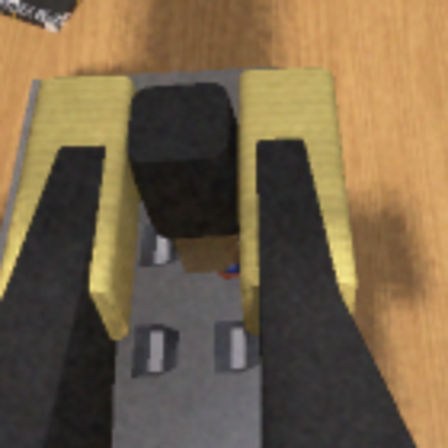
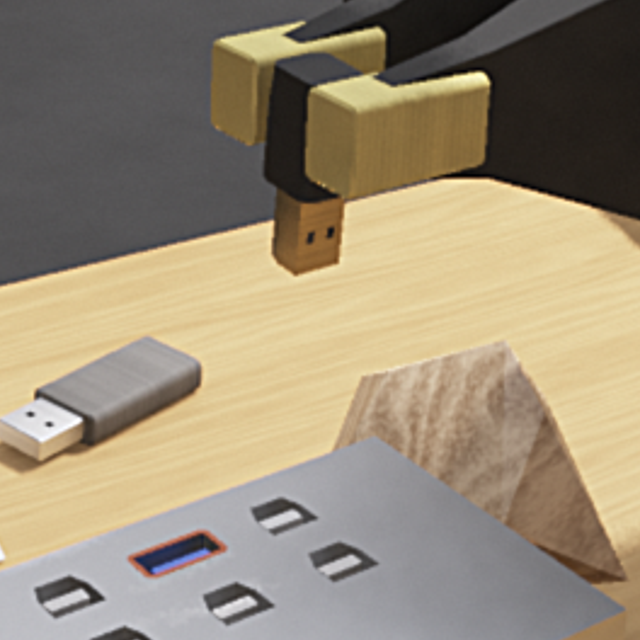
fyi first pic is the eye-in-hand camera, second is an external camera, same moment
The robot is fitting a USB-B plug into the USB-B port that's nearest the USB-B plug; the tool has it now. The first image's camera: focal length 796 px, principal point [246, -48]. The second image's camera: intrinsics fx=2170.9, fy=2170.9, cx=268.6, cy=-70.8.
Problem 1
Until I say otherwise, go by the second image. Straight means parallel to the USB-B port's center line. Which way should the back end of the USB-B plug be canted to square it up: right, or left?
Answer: It should be canted left.
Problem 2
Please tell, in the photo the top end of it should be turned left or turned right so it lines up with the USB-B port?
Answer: left
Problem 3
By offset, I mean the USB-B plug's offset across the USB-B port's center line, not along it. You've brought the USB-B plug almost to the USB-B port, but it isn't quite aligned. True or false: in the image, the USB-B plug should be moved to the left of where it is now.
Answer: True
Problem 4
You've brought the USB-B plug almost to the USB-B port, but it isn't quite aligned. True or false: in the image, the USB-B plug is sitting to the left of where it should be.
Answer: False
